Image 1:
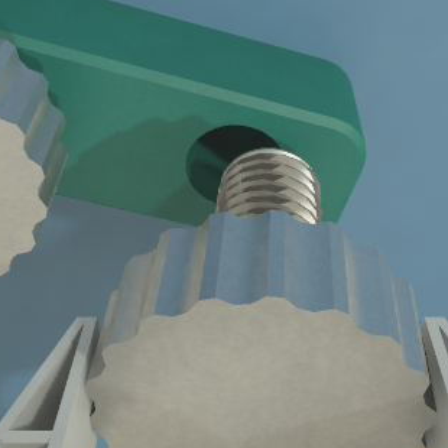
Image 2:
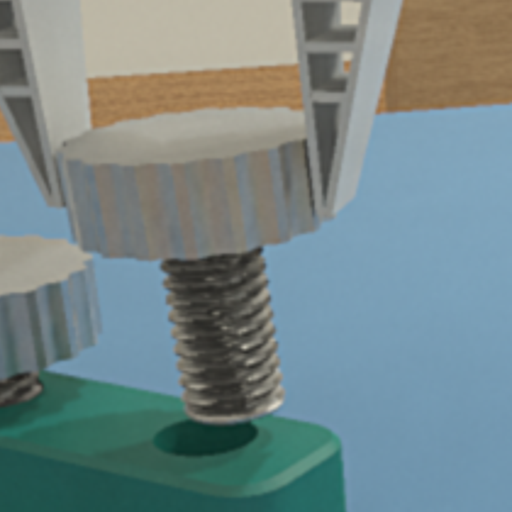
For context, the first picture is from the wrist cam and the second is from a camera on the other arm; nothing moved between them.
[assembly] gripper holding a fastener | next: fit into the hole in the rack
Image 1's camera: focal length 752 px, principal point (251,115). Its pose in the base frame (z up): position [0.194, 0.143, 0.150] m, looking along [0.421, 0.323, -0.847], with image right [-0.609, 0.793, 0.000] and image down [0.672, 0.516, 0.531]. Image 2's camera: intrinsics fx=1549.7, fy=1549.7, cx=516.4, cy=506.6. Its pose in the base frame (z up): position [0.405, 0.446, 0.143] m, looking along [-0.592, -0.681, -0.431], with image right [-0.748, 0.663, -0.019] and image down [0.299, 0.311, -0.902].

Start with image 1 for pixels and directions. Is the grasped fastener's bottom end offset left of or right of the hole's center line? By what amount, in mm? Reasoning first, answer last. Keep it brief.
Tip at (269,186), hole at (235,167)
Gap along the axis ≈ 6.5 mm
Pushed straight in, it lands at (268,167)
Its miss has a component of 33.3 px right
Scale that way ≈ 4.92 px/mm
Offset = 33.3 / 4.92 = 6.8 mm
So: right, 6.8 mm
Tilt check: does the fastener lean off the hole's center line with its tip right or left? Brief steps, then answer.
Tip at (269,186)
50 mm back along its center line: (259,406)
If it were straight, that would be at (276,405)
The difference has a component of 17.2 px left
At about 7.17 px/mm, that's 17.2 / 7.17 = 2.4 mm
Its rear end leans asin(2.4 / 50) = 3° that way, so its tip points right
So: right
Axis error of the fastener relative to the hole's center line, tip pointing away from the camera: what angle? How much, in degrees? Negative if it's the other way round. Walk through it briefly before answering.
Tip at (269,186)
50 mm back along its center line: (259,406)
If it were straight, that would be at (276,405)
The difference has a component of 1.0 px away from the camera
At about 4.6 px/mm, that's 1.0 / 4.6 = 0.2 mm
Its rear end leans asin(0.2 / 50) = 0° that way
So: 0
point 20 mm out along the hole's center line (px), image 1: (233,232)
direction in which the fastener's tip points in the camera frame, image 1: [0.05, -0.53, 0.84]
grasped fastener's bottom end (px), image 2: (235,406)
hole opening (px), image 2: (205,435)
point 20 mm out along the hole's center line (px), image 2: (194,338)
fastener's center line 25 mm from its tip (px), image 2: (215,282)
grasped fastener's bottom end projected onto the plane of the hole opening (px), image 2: (238,437)
